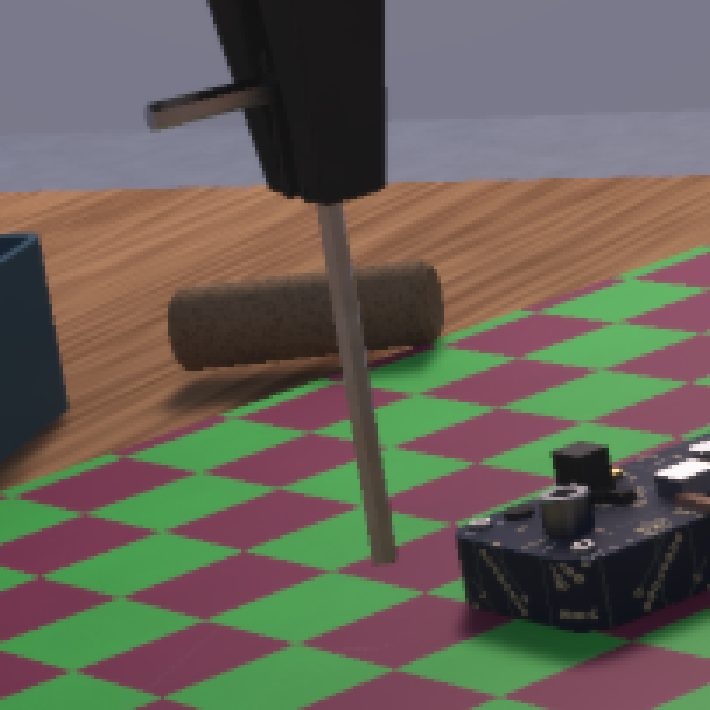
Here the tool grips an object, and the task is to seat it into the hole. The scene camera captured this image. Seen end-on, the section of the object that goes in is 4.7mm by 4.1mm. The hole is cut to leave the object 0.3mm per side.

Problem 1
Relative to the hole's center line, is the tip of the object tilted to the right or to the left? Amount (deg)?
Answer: 1° left
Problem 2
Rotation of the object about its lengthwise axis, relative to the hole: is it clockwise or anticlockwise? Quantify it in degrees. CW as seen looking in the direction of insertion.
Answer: Hard to tell from this view: probably between 21° clockwise and 37° anticlockwise. A closer look or another angle would help.
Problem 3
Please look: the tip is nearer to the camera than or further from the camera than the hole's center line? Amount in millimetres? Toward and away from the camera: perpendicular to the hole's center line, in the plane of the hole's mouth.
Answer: 23.4 mm nearer
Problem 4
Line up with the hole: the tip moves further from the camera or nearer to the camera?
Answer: Further
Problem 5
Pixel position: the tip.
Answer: [385, 561]
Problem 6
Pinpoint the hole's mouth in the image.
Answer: [563, 492]
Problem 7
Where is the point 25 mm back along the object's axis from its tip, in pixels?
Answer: [362, 416]
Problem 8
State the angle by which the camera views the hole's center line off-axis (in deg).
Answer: 74
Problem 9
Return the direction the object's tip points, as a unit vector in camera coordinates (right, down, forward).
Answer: [0.15, 0.99, 0.06]
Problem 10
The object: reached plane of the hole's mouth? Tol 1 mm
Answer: Yes
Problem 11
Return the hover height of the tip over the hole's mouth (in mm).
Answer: 0.2
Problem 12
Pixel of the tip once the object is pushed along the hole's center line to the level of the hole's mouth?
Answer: [385, 562]
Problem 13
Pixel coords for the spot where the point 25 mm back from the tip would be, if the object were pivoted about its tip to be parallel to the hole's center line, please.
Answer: [360, 415]
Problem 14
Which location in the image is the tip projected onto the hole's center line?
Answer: [563, 491]
